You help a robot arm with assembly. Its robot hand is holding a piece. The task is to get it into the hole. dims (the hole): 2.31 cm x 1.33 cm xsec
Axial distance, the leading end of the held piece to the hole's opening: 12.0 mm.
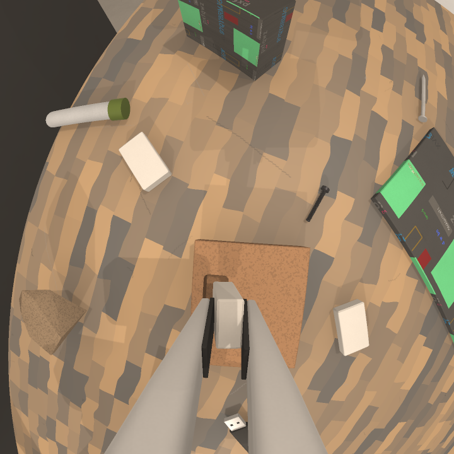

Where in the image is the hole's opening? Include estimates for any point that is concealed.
(215, 295)
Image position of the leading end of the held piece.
(222, 300)
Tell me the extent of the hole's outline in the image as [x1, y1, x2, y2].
[201, 273, 228, 317]
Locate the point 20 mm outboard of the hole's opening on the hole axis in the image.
(211, 306)
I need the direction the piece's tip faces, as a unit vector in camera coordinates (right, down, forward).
[-0.10, 0.03, 1.00]
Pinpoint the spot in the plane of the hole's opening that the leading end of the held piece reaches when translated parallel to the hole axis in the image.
(223, 295)
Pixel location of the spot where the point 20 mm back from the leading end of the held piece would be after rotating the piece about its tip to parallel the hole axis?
(220, 313)
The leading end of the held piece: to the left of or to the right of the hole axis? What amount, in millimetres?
4.6 mm right
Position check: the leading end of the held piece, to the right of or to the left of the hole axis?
right
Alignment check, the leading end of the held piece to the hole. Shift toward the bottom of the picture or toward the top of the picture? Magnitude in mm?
0.5 mm down
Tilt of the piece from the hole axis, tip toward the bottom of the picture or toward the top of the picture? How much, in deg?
0.0°
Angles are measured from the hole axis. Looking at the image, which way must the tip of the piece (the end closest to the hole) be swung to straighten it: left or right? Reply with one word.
right
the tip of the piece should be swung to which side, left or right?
right
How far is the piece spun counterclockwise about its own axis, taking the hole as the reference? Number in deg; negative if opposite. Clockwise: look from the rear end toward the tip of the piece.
2.2
